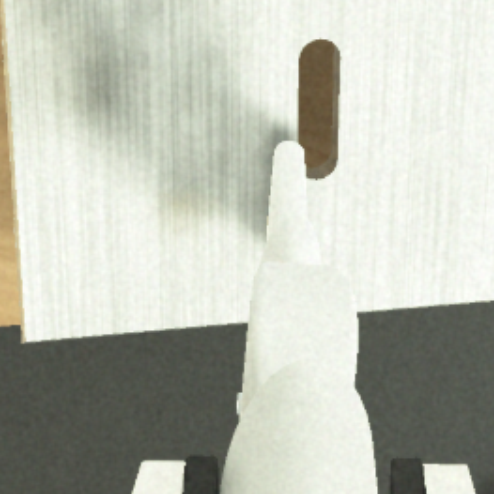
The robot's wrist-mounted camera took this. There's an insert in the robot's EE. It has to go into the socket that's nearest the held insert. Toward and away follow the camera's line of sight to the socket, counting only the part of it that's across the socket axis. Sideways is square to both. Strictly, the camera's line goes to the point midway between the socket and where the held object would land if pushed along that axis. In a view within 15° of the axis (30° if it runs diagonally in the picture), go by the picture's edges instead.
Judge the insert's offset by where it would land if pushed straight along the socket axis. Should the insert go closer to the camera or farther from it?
Closer
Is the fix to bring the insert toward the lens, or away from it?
Toward the lens, 6.2 mm.
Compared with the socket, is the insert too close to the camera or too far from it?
Too far
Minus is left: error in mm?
-6.7 mm
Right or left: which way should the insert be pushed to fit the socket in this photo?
It should be pushed to the right.
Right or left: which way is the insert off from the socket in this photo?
It's off to the left.
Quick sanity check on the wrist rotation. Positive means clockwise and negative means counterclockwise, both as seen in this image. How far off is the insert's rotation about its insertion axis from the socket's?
3°
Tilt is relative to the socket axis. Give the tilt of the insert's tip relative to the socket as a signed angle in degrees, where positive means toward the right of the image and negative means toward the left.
+12°
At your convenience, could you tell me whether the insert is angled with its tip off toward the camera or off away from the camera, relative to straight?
Toward
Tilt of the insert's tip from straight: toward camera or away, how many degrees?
Toward, 2°
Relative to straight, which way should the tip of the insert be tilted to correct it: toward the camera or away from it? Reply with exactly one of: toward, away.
away
